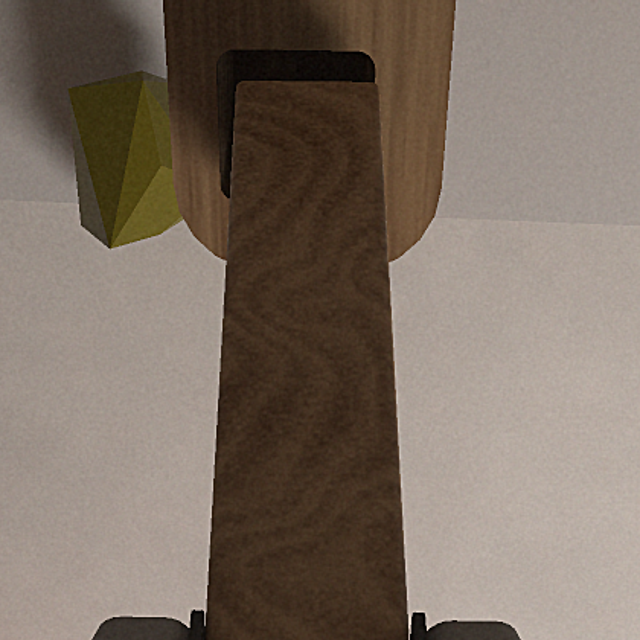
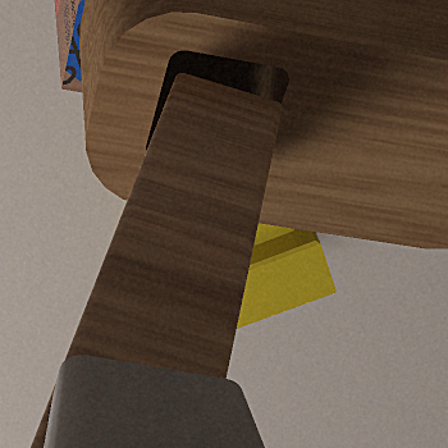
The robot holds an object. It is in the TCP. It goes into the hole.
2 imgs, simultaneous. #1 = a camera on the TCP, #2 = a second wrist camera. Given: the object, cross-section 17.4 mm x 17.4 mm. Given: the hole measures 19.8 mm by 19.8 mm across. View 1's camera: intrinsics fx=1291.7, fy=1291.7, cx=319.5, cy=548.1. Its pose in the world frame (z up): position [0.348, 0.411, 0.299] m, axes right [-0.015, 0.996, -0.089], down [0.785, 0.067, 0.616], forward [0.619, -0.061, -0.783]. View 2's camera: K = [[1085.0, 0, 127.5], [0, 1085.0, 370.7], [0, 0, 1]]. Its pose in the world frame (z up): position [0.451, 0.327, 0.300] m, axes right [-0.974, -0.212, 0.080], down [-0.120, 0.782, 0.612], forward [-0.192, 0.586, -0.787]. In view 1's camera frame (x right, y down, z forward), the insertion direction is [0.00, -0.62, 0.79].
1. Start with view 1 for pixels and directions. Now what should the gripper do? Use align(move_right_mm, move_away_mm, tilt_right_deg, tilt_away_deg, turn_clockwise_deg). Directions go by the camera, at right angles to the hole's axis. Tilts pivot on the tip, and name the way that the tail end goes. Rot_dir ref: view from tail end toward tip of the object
align(-1.5, 0.0, -1, -15, 0)
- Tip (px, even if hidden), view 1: (307, 140)
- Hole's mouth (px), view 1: (295, 129)
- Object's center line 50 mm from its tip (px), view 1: (306, 440)
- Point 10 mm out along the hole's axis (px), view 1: (294, 159)
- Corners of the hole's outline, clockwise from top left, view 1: (215, 48), (376, 51), (370, 204), (220, 201)
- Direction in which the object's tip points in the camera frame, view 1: [0.00, -0.80, 0.59]
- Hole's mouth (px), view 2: (216, 114)
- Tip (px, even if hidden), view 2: (215, 134)
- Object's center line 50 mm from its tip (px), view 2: (160, 318)
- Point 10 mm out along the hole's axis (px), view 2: (223, 147)
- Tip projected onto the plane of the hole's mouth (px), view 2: (213, 122)
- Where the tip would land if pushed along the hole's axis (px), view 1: (307, 130)
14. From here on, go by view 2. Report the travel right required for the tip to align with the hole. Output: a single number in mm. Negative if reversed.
0.8
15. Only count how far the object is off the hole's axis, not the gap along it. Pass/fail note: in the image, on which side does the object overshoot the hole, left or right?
Left
